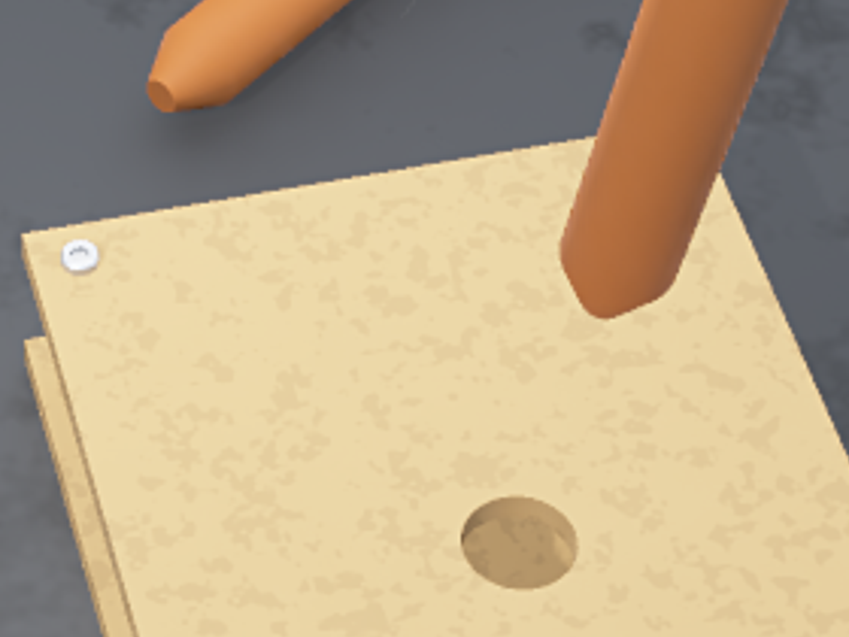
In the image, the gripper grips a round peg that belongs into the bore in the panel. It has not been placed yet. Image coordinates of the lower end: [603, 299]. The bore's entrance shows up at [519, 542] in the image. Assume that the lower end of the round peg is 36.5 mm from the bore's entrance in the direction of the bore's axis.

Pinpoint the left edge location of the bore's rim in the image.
[461, 532]
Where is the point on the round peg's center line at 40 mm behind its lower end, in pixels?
[701, 37]
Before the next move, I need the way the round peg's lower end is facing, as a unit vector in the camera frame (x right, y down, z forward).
[-0.08, 0.48, 0.88]
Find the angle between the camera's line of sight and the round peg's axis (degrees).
38 deg
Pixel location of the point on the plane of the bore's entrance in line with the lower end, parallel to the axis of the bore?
[560, 524]
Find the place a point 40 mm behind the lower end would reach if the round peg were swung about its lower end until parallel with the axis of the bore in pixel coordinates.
[659, 2]
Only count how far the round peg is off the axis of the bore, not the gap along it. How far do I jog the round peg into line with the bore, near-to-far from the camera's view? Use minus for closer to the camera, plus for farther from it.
-3 mm
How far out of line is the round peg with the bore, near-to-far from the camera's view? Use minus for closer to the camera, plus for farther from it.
+3 mm
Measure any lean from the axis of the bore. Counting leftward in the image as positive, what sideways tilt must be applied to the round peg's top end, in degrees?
6°
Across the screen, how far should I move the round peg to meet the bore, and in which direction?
4 mm to the left
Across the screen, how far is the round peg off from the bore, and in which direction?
4 mm to the right
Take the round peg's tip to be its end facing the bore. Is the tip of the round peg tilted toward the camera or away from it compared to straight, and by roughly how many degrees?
Away from the camera, 5°
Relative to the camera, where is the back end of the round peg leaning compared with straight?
Toward the camera
